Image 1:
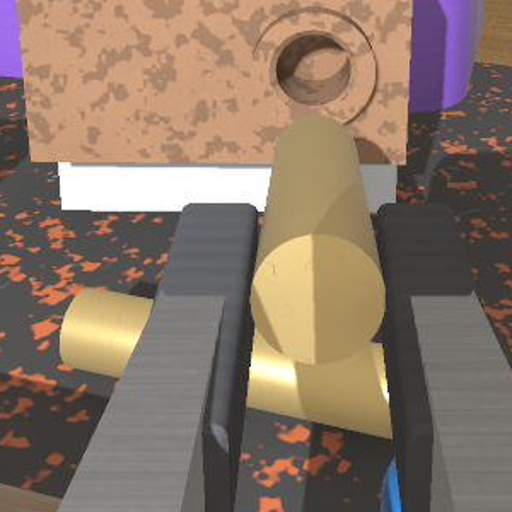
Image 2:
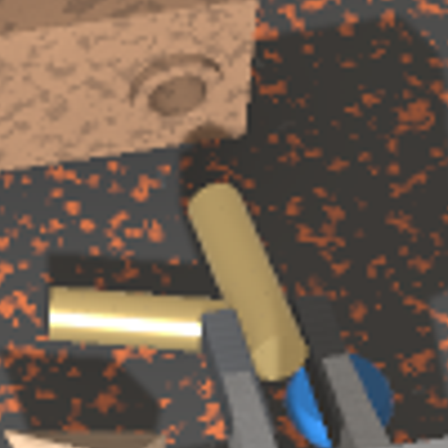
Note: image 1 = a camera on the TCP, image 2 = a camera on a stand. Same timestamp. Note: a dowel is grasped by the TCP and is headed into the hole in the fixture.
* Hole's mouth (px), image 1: (313, 72)
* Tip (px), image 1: (315, 155)
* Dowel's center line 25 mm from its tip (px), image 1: (316, 201)
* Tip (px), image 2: (214, 205)
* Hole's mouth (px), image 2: (179, 99)
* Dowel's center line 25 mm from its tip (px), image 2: (241, 269)
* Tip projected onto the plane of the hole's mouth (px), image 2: (181, 106)
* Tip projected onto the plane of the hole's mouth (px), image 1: (316, 84)
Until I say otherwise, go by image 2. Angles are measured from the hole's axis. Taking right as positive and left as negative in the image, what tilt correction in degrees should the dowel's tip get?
3°
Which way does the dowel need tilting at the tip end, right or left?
Right
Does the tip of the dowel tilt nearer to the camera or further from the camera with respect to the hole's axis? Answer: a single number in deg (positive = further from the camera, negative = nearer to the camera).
9
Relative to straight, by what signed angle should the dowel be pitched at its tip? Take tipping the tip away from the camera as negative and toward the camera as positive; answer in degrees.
+9°
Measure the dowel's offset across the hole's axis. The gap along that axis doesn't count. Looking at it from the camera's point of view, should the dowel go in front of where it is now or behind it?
front
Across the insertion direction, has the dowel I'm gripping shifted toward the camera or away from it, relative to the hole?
It has shifted away from the camera.
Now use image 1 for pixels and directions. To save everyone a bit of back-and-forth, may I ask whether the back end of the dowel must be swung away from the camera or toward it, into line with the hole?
Away
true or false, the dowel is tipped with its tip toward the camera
false
